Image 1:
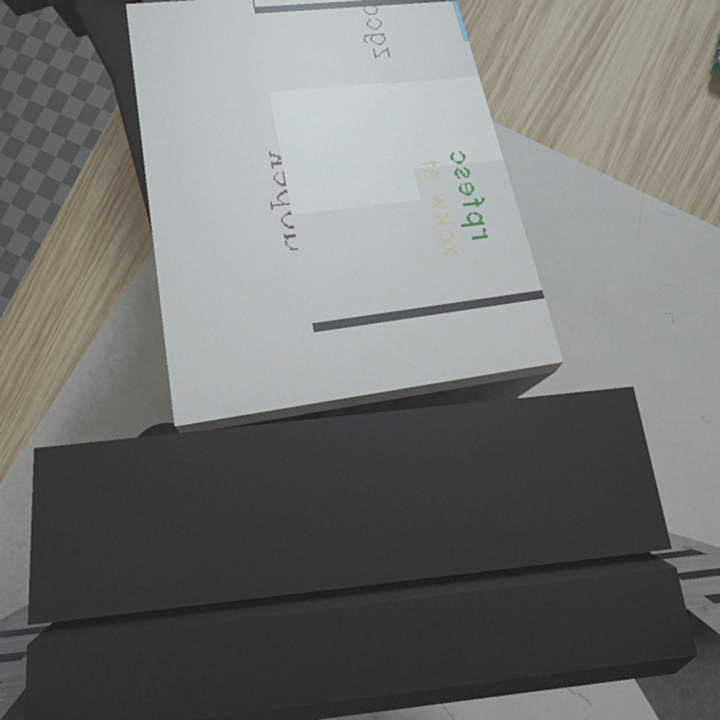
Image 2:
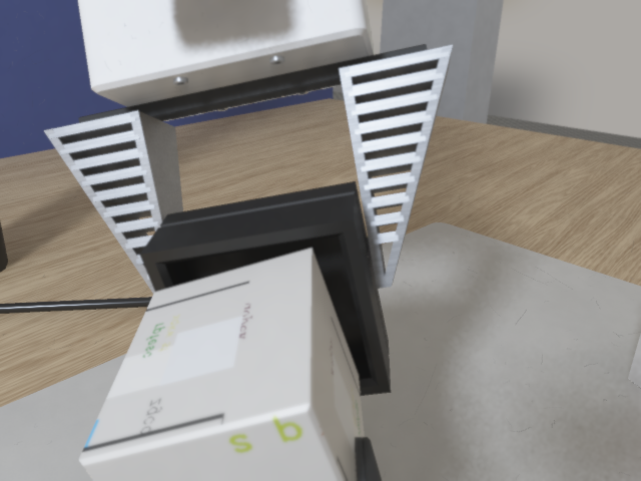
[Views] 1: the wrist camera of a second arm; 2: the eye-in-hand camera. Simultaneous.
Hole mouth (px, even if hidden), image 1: (342, 456)
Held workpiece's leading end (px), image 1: (358, 435)
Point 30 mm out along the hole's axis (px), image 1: (325, 292)
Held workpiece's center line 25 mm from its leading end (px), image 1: (332, 301)
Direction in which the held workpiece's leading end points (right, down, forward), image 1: [0.19, 0.94, -0.27]
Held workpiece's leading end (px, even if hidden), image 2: (261, 333)
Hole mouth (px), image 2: (271, 327)
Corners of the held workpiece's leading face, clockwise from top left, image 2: (159, 292), (309, 250), (354, 371), (219, 405)
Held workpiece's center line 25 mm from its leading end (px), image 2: (254, 384)
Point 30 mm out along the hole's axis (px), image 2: (256, 389)
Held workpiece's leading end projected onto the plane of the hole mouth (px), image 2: (262, 328)
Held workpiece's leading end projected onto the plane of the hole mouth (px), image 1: (360, 454)

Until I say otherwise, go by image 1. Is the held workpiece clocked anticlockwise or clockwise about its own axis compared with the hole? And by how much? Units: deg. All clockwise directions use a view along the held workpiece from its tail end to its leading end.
5° anticlockwise

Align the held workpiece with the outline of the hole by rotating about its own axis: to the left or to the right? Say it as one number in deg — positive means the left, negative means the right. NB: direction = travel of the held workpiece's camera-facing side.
+5

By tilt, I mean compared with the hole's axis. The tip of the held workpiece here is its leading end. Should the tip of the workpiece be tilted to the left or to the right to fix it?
The tip should be tilted to the left.

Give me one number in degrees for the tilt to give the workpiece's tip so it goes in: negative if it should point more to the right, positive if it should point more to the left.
+5°

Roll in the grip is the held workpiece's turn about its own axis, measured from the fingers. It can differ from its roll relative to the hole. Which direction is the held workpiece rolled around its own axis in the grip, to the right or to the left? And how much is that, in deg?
16° right

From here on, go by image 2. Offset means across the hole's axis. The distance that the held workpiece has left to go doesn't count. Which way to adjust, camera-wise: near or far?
Near.

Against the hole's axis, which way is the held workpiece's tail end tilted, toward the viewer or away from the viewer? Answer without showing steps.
Toward
